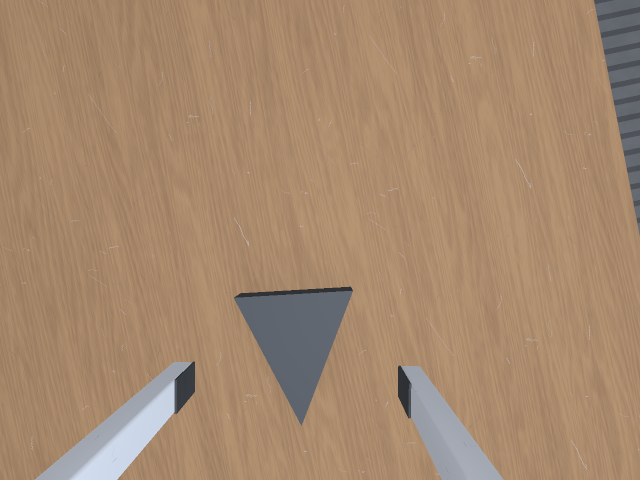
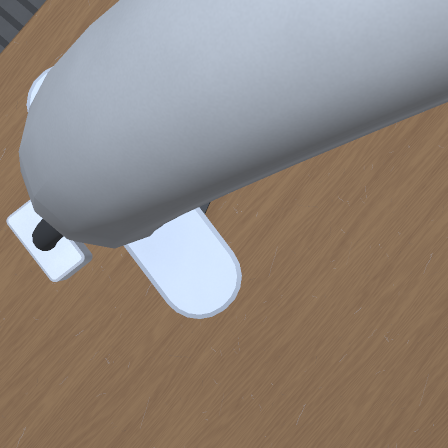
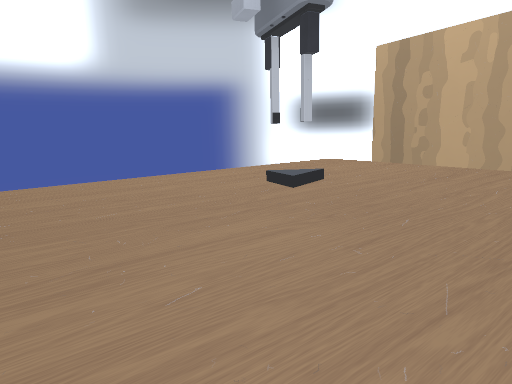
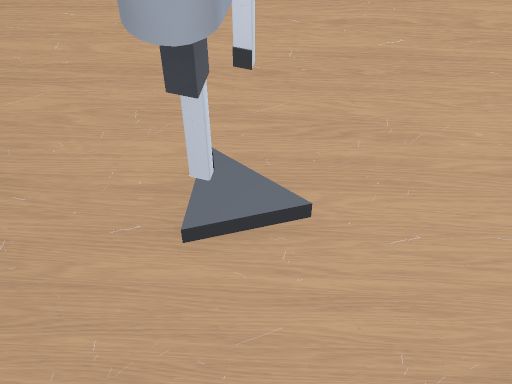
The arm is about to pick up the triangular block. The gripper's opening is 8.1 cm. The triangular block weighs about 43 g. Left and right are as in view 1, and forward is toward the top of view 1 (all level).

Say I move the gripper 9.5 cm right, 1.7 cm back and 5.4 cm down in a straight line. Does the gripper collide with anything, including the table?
No
